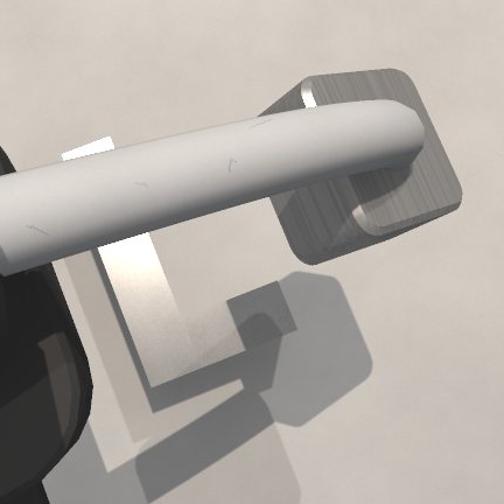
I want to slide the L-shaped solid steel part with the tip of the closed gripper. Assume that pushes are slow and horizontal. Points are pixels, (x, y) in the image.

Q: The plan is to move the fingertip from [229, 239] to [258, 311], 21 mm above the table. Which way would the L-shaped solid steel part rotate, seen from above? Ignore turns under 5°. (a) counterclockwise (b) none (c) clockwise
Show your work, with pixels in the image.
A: In the image, it goes mostly down.
The center of mass is at [161, 281].
The push's line passes right of the center of mass.
Pushing down, right of the center of mass, turns it clockwise.
Answer: c
